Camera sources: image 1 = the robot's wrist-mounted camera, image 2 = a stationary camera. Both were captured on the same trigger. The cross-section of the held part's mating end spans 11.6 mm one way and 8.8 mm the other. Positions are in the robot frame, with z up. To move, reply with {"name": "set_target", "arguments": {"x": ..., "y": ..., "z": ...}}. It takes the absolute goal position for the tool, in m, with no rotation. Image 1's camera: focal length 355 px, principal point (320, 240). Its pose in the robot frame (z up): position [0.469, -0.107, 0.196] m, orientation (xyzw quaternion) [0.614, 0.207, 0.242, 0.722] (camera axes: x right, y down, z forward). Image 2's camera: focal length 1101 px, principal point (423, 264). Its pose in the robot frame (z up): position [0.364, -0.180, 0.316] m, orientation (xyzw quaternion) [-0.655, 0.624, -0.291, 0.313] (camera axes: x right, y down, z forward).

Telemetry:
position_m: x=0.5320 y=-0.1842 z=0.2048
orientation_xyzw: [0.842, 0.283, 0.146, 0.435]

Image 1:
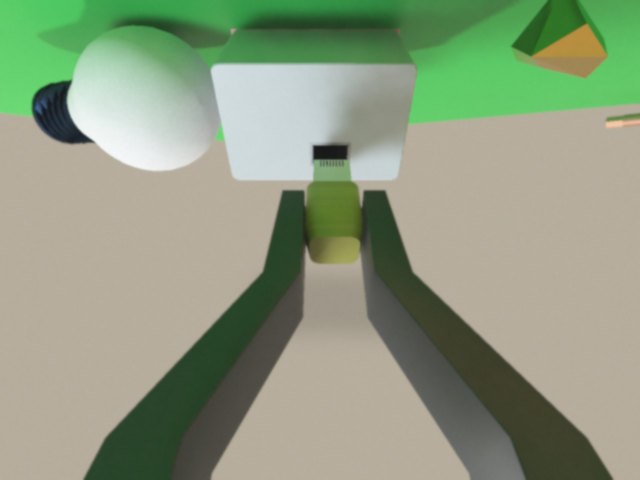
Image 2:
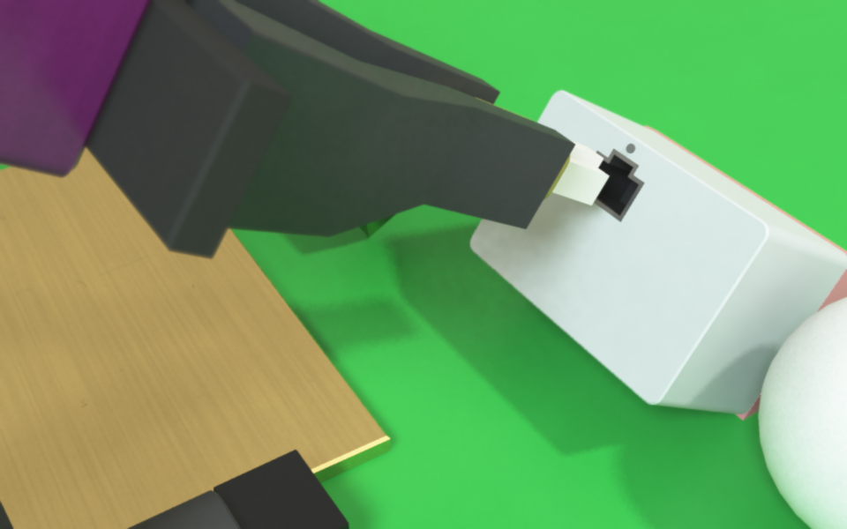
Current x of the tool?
0.5320

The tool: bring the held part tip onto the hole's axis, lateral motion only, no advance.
{"name": "set_target", "arguments": {"x": 0.5319, "y": -0.1844, "z": 0.2050}}
